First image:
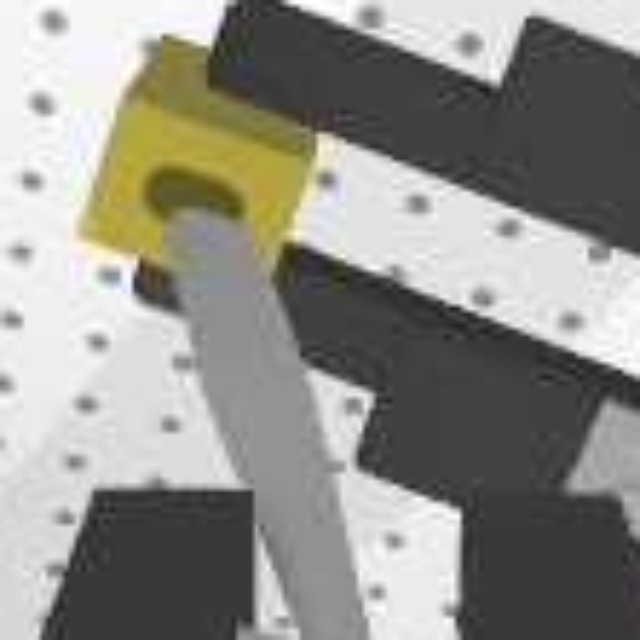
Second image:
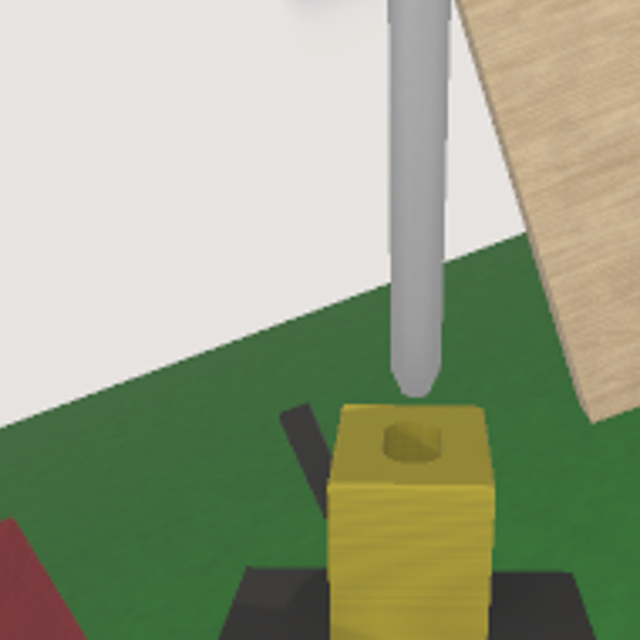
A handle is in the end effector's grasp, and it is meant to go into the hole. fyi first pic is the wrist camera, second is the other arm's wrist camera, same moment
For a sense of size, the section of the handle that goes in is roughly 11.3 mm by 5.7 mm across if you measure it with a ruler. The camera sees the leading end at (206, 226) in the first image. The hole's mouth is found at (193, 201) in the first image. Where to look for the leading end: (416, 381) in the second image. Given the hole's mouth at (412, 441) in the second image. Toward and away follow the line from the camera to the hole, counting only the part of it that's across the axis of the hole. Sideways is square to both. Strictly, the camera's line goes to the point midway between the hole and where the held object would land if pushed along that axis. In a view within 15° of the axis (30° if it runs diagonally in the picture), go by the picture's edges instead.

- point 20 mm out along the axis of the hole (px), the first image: (176, 247)
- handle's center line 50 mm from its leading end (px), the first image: (265, 411)
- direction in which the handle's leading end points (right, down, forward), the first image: [-0.23, -0.38, 0.89]
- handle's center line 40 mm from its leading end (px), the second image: (420, 34)
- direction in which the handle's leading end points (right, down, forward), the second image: [-0.02, 0.81, 0.59]
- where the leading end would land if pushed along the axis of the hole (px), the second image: (414, 449)
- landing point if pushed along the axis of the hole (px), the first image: (213, 206)
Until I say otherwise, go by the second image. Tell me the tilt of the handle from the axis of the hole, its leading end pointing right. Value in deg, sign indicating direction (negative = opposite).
0.5
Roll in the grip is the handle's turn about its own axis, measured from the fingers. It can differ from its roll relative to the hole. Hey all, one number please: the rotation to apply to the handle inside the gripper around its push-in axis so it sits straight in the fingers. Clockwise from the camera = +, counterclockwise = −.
-21.8°
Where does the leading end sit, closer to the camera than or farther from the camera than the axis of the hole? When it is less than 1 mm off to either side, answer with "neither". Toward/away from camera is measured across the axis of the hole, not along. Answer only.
closer
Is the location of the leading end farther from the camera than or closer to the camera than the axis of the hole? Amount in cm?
closer, 0.3 cm
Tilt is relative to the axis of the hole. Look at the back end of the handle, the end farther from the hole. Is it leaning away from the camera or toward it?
Toward it
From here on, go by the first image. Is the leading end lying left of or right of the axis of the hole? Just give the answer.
right
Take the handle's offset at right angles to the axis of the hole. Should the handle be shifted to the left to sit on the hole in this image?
Yes
